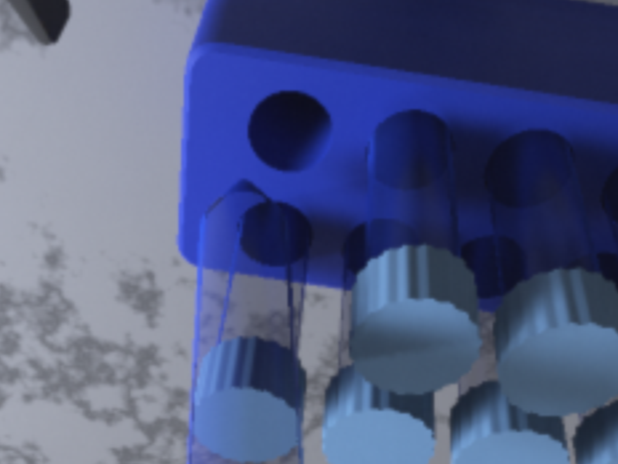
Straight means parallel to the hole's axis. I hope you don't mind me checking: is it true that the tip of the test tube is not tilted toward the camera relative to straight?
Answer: Yes

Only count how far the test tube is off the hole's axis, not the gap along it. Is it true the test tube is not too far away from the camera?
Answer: No

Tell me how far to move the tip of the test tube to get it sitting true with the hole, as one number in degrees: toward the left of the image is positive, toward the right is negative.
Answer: -6°

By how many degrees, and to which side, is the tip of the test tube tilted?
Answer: 6° to the left

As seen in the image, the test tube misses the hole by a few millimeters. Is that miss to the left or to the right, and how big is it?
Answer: To the left, 8 mm

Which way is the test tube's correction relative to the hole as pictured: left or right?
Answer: Right

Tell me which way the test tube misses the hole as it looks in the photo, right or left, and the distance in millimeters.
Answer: Left, 8 millimeters
